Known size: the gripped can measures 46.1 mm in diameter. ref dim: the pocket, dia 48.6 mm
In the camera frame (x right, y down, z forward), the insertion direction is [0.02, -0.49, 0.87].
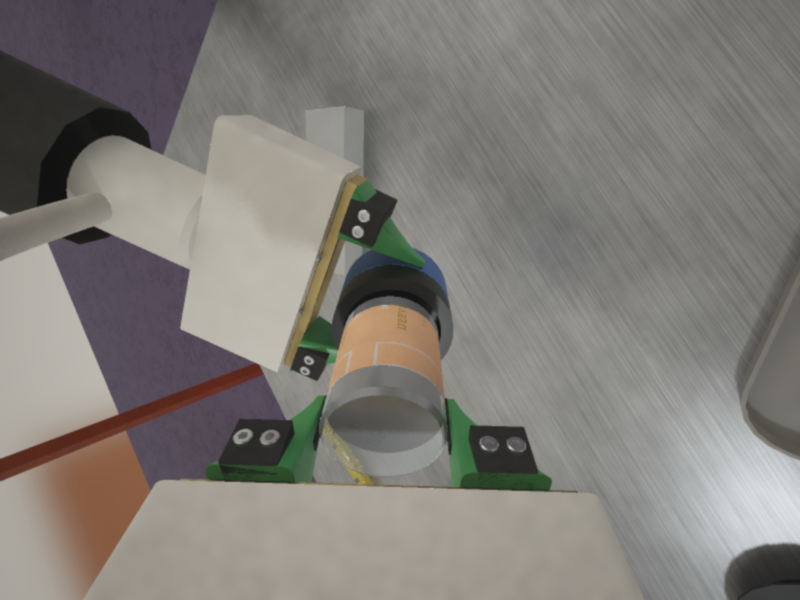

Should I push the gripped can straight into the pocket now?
Yes. It's lined up and straight, so slide it straight in.
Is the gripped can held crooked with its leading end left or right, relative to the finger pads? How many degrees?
0°
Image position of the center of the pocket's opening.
(392,332)
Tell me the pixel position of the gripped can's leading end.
(391,335)
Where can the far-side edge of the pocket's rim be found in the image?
(389,370)
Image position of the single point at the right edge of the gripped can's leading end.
(433,338)
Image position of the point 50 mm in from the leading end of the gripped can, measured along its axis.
(385,410)
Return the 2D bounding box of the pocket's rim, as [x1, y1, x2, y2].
[344, 289, 441, 370]
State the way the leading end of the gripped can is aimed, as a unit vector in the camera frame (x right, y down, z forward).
[0.03, -0.50, 0.87]
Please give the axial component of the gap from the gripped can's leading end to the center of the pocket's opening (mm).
2.1 mm
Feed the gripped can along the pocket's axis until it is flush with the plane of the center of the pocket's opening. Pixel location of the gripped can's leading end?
(391,332)
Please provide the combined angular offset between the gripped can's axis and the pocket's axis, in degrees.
1°
